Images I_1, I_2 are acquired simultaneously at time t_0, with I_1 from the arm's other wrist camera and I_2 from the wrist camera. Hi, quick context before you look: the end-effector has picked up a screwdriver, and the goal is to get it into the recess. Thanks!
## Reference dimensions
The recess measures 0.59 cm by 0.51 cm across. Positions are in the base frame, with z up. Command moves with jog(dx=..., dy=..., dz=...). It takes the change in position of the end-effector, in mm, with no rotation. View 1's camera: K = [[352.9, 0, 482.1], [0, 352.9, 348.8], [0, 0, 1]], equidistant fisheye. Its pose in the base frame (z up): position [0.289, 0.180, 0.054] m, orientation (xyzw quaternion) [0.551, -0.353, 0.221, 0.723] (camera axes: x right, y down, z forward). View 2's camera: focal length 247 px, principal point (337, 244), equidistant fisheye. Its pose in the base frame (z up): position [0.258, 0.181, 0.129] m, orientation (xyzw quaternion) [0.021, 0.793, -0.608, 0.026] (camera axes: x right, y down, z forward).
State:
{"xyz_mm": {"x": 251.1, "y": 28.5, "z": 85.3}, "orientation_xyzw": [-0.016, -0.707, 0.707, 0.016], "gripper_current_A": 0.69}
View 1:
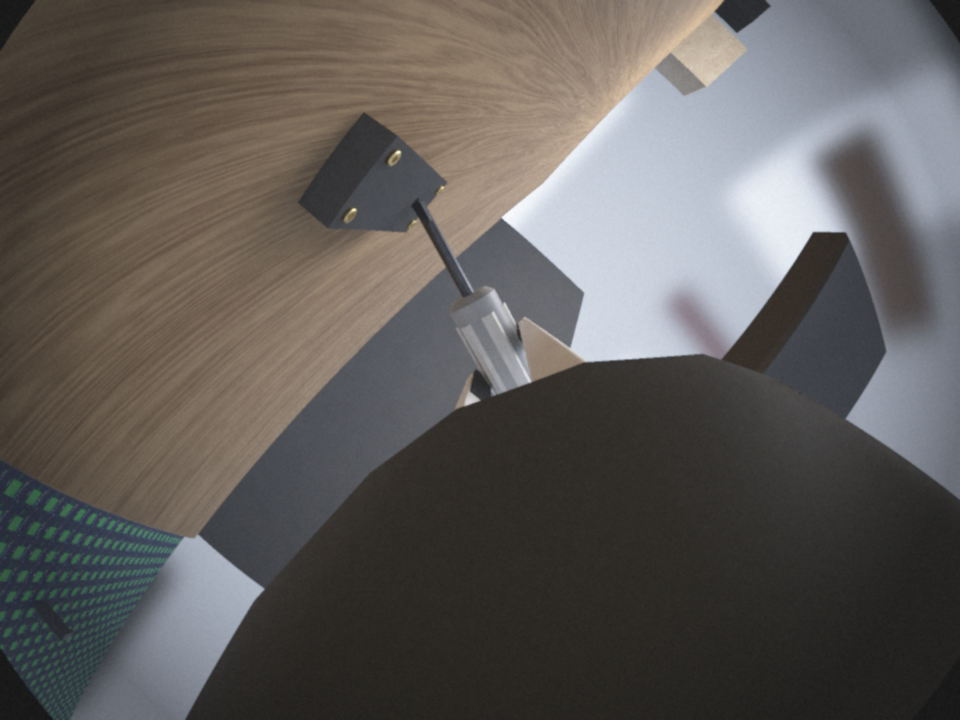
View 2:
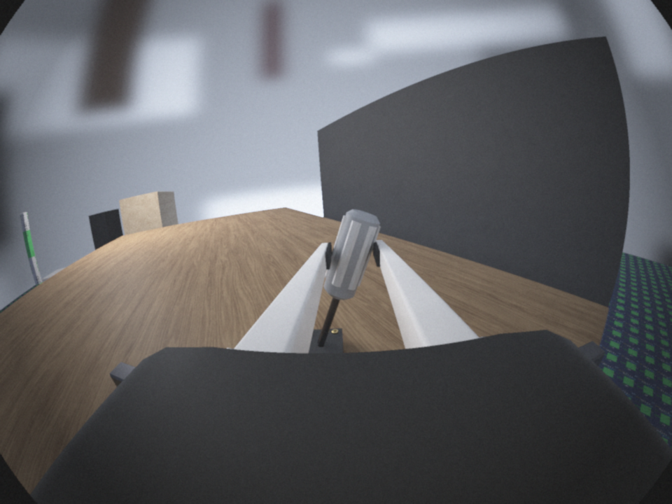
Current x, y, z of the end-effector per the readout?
{"x": 251.1, "y": 28.5, "z": 85.3}
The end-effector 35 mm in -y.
jog(dx=0.0, dy=-35.0, dz=0.0)
